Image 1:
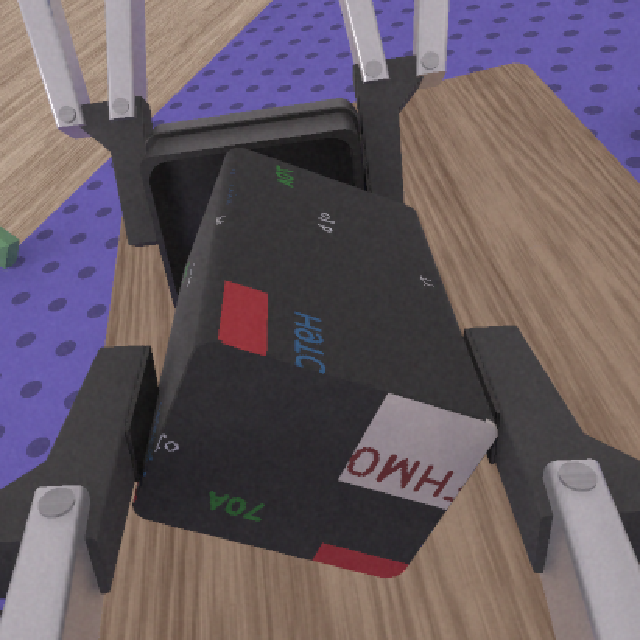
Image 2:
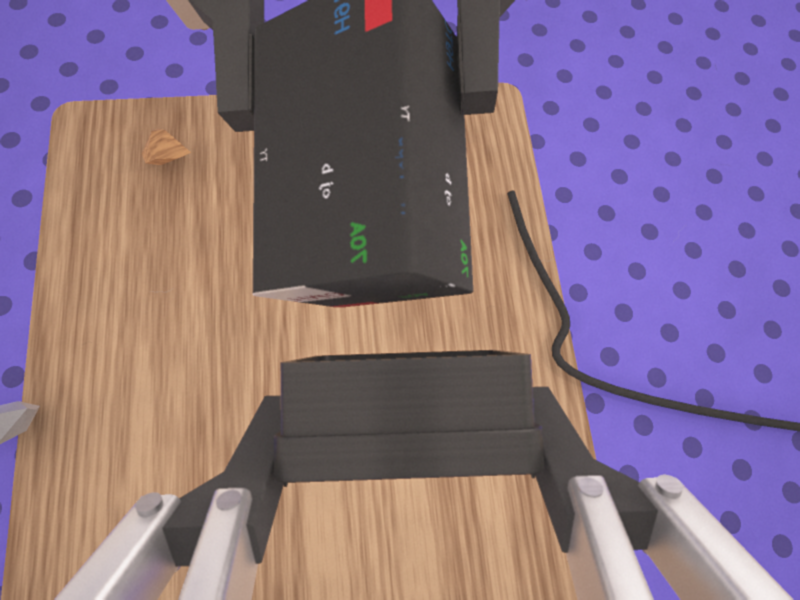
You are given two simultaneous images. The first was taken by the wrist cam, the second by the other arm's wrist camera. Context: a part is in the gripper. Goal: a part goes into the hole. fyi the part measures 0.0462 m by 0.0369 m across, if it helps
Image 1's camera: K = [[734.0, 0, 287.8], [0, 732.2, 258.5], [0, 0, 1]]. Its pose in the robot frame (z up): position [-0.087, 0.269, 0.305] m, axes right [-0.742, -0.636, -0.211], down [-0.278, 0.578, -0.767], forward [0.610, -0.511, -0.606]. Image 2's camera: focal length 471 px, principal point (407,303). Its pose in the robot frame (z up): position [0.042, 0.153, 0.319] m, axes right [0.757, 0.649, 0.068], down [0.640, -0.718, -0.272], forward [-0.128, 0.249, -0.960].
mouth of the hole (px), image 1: (261,226)
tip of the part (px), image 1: (298,245)
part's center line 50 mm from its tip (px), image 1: (305,382)
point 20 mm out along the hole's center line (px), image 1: (258,262)
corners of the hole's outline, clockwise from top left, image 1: (144,164), (351,134), (368,284), (180,309)
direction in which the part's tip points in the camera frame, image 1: [-0.01, -0.49, 0.87]
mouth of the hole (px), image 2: (405,355)
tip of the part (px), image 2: (366,294)
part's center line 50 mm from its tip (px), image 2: (362,111)
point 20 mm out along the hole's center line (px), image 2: (403,277)
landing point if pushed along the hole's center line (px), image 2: (368,356)
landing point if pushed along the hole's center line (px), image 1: (297,218)
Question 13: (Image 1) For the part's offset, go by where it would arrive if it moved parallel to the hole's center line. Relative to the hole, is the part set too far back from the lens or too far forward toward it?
Too far forward toward the lens, 3 mm.
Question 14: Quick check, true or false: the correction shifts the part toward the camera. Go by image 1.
False
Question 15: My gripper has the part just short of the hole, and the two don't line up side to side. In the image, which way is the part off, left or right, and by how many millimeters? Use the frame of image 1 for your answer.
Right, 9 mm
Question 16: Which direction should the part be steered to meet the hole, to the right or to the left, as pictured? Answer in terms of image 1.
It should be steered to the left.
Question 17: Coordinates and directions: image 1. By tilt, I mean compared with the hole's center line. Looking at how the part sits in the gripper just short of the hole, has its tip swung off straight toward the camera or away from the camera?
Its tip has swung 3.0° toward the camera.
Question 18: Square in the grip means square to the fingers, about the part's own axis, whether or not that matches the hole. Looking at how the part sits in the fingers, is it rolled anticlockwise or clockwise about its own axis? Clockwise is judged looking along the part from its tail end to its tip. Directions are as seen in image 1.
clockwise
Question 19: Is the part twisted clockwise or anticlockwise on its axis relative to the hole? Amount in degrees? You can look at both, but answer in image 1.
clockwise, 29.2 degrees
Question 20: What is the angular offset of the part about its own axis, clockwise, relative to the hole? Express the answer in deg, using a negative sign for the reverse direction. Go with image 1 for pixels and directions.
29.2
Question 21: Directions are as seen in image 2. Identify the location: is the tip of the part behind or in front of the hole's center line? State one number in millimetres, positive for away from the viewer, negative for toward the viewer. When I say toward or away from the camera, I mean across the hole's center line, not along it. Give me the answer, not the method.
-1
